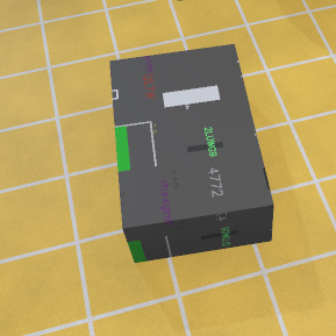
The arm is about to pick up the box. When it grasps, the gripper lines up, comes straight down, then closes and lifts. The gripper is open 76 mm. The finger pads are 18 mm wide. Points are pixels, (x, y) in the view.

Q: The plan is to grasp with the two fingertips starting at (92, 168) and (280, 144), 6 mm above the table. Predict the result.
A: It's held firmly, and lifts cleanly.
